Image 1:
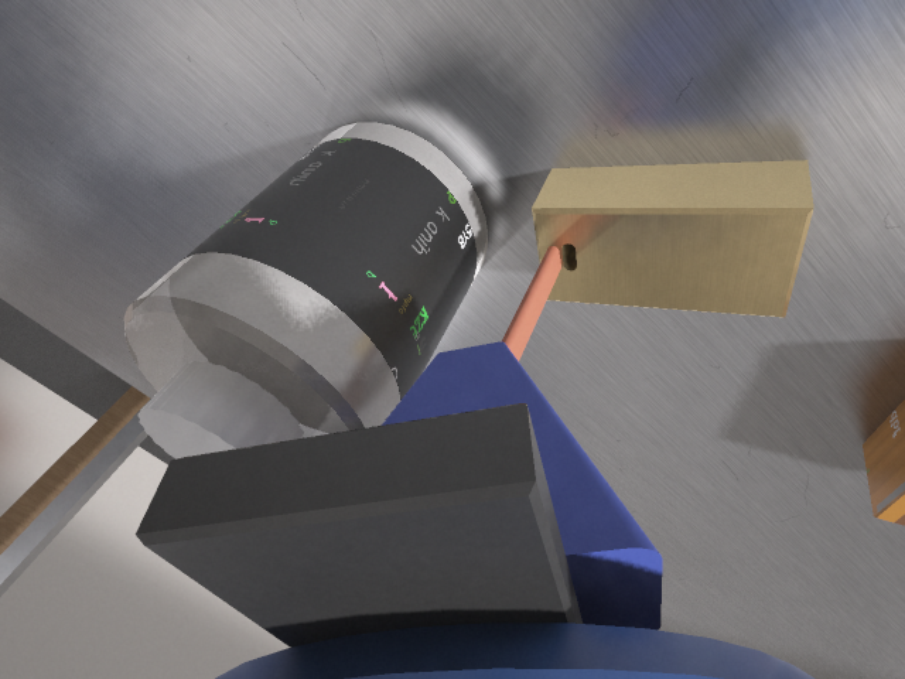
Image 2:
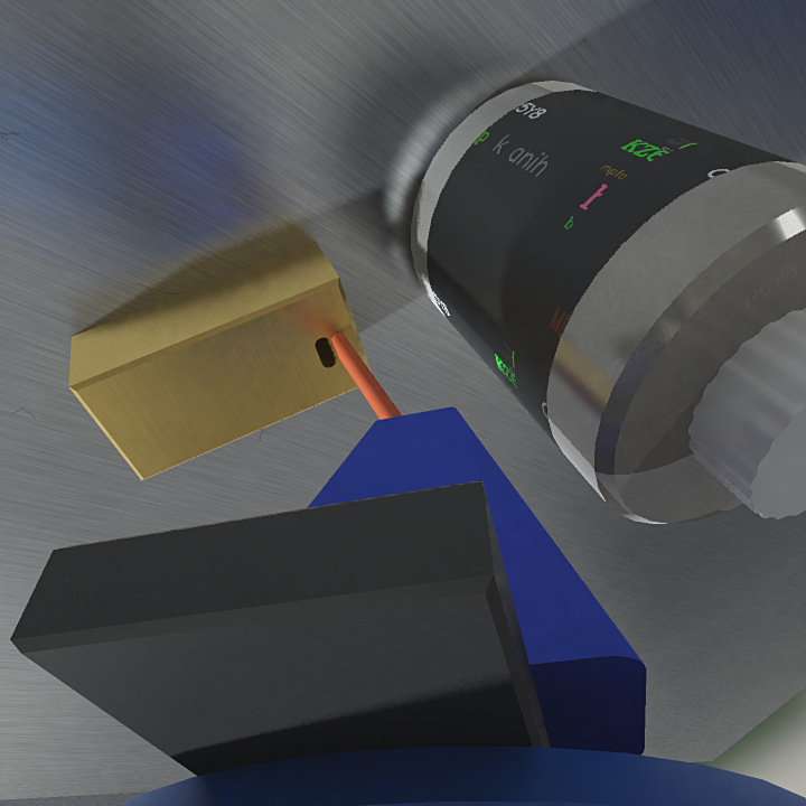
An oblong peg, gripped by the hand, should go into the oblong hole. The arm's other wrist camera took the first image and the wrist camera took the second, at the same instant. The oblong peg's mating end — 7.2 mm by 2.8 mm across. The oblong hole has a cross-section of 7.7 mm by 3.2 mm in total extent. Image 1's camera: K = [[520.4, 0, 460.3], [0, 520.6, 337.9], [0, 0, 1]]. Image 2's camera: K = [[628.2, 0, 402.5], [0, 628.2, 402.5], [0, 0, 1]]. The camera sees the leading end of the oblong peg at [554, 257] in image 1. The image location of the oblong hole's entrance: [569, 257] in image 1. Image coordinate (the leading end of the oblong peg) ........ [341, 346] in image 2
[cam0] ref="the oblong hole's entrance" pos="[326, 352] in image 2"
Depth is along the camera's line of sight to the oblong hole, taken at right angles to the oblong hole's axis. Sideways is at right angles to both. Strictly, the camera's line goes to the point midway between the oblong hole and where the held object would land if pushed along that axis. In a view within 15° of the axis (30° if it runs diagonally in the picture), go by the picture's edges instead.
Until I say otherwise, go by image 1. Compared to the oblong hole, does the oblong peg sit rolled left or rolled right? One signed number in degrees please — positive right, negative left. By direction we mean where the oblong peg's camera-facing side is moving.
-2

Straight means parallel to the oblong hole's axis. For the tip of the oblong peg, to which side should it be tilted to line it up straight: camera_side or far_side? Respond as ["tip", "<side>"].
["tip", "far_side"]

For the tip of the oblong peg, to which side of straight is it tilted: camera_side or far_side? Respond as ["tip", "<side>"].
["tip", "camera_side"]

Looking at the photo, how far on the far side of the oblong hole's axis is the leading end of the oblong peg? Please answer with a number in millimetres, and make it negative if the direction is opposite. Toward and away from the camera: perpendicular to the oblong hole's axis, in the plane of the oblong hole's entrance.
1.4

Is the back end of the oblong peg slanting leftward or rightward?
It slants leftward.

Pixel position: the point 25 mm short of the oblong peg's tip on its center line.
[519, 331]

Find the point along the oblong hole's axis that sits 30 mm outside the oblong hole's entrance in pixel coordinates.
[534, 348]

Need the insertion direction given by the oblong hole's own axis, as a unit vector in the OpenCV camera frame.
[0.36, -0.69, 0.63]

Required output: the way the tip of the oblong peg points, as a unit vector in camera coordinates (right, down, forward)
[0.40, -0.70, 0.59]

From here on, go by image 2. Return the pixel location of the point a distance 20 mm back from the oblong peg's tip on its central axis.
[377, 398]

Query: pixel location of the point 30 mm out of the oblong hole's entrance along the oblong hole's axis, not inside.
[373, 443]

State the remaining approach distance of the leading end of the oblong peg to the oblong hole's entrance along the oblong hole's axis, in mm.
0.3 mm

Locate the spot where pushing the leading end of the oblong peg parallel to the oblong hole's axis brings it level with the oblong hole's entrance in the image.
[341, 346]

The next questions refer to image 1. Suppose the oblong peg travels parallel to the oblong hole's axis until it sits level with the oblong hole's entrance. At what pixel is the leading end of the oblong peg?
[555, 257]
